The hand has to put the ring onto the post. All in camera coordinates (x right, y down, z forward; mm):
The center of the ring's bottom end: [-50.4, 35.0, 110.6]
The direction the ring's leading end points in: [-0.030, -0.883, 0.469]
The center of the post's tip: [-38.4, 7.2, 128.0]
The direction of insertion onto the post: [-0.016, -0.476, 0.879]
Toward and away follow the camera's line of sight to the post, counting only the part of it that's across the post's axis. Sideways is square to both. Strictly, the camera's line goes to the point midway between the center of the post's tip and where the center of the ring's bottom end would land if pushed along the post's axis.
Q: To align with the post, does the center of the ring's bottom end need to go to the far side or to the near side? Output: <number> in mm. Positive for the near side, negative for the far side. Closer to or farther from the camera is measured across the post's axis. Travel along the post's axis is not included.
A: 20
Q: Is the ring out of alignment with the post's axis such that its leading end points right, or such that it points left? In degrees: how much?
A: Left, 17 degrees
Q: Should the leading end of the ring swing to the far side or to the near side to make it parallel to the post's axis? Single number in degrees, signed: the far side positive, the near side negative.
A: 30
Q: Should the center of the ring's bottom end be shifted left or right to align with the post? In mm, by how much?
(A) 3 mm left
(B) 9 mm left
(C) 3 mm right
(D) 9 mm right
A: C
